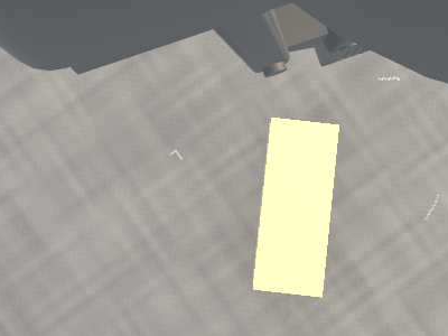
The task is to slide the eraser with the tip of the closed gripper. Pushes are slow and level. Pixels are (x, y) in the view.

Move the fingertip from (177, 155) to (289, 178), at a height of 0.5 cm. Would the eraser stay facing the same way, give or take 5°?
No
